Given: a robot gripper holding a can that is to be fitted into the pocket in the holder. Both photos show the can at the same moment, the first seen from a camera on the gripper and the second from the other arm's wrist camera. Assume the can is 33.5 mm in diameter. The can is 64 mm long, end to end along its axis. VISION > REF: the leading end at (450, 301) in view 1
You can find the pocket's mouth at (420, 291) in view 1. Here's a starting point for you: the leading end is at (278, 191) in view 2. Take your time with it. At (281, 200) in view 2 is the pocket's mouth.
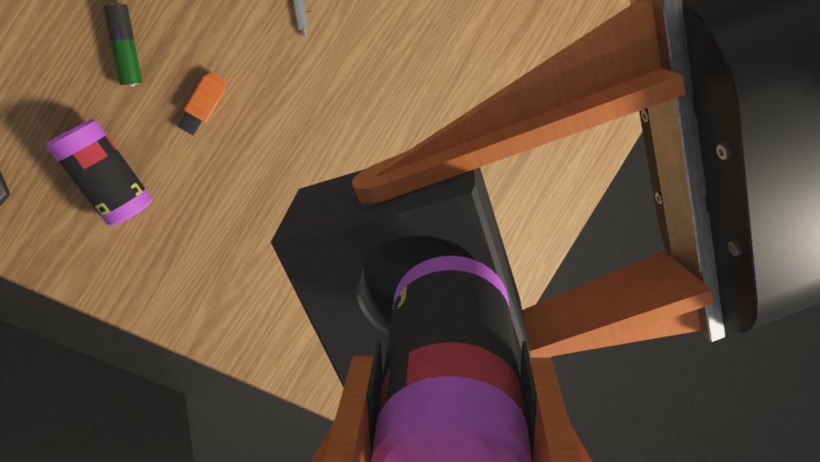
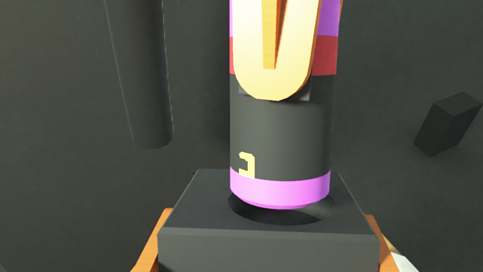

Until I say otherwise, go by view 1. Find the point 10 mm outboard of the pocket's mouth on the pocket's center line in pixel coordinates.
(419, 310)

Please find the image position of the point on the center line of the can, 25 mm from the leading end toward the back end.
(451, 356)

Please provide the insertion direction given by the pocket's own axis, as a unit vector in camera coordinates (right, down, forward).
[0.05, -0.47, 0.88]

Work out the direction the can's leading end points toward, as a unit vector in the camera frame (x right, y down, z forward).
[0.05, -0.47, 0.88]

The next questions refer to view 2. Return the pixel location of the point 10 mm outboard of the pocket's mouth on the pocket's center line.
(281, 175)

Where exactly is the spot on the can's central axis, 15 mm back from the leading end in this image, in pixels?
(280, 149)

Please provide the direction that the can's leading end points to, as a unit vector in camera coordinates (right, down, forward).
[0.00, 0.98, 0.21]

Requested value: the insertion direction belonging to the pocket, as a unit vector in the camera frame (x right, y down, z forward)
[0.00, 0.98, 0.21]

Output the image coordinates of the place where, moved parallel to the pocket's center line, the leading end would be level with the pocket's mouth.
(278, 211)

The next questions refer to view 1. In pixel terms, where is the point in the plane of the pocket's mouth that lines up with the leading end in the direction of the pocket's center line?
(450, 287)

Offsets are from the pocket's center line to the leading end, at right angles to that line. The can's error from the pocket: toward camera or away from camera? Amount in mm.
Toward camera, 2 mm.

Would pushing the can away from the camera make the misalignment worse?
No

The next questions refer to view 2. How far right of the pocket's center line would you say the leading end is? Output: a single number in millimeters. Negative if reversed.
-1

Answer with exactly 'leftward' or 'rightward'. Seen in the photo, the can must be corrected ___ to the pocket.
rightward
